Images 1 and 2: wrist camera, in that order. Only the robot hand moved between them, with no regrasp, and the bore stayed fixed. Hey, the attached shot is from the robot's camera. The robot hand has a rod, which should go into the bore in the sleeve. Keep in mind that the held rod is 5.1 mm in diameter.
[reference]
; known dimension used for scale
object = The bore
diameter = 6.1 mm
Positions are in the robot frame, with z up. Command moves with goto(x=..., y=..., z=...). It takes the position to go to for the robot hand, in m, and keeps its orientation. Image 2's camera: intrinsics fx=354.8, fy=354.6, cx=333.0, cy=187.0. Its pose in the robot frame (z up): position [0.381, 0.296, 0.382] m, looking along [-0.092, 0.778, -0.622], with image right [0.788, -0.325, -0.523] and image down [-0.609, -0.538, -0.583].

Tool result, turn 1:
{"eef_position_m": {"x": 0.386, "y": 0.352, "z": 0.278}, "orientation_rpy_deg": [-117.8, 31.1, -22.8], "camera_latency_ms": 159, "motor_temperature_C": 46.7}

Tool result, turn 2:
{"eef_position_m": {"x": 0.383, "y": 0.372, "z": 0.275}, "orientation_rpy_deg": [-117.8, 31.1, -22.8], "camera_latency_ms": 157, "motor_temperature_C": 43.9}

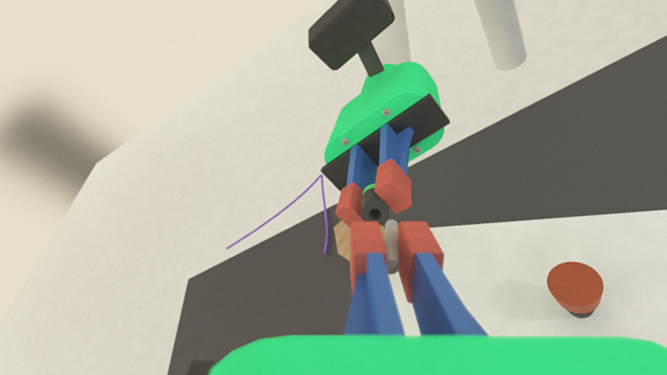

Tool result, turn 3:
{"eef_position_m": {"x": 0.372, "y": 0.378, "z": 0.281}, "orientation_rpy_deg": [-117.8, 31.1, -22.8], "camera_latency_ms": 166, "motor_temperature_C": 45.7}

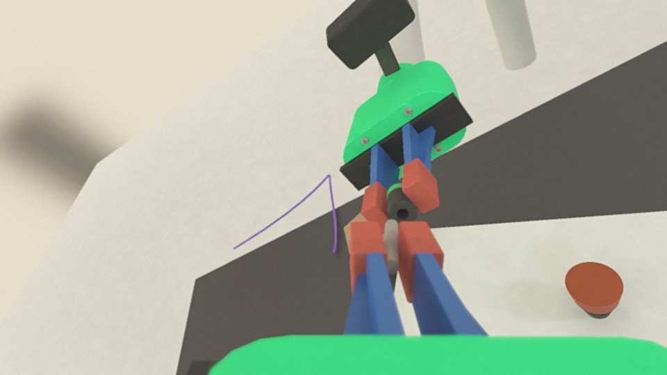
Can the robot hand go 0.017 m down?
goto(x=0.372, y=0.378, z=0.264)
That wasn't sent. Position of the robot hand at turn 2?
{"x": 0.383, "y": 0.372, "z": 0.275}
